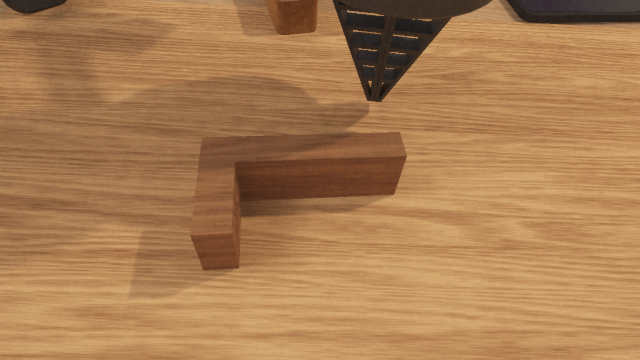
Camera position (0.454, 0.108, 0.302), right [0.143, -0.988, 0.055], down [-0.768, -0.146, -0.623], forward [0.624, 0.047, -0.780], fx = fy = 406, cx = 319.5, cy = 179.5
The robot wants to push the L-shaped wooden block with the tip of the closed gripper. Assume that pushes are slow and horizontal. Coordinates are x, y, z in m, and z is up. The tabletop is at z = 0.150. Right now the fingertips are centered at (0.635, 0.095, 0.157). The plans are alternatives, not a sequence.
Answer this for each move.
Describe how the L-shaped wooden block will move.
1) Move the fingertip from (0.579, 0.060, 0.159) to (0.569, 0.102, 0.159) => It slides along with almost no turn.
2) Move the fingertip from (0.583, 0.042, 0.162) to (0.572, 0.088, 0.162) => It slides along with almost no turn.
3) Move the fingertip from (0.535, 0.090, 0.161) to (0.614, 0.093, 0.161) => It slides, and turns counterclockwise by about 40° (seen from above).
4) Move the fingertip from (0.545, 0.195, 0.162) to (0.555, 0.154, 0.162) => It slides along with almost no turn.
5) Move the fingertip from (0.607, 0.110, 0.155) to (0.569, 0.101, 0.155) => It slides, and turns clockwise by about 20° (seen from above).
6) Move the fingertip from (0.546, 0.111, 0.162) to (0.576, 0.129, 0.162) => It slides, and turns counterclockwise by about 20° (seen from above).
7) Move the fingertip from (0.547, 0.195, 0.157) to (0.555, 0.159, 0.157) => It slides along with almost no turn.
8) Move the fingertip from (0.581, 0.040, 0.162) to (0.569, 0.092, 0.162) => It slides along with almost no turn.
